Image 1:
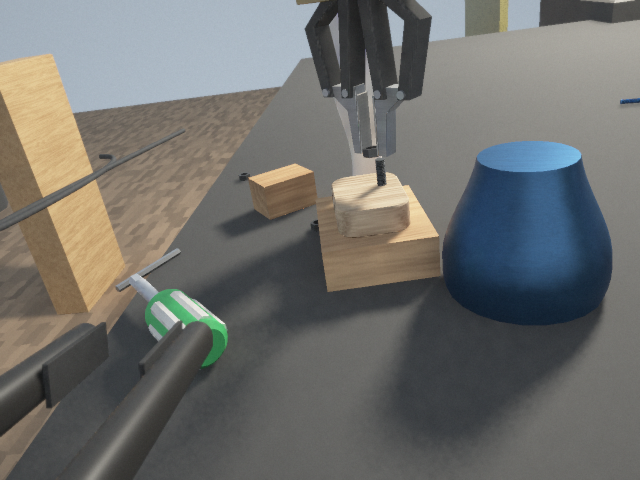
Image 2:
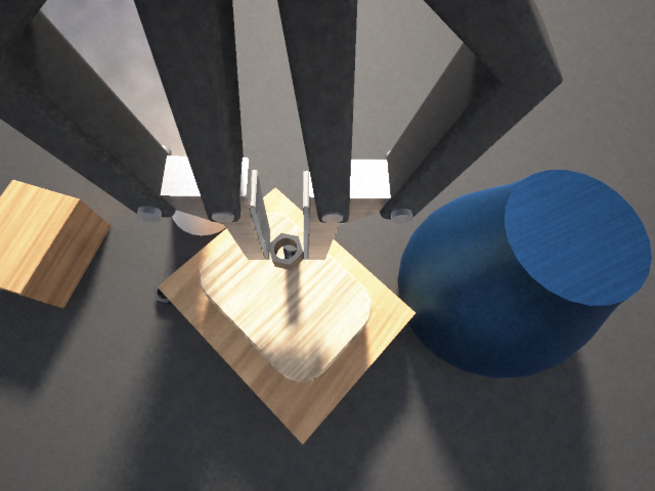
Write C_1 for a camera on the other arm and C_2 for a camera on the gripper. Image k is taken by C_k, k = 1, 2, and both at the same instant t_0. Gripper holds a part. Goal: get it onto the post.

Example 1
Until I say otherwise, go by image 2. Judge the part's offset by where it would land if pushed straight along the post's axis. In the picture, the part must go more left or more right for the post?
More right
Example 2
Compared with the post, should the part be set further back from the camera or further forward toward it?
Further back
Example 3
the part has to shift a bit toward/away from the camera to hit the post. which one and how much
away, 5.3 mm
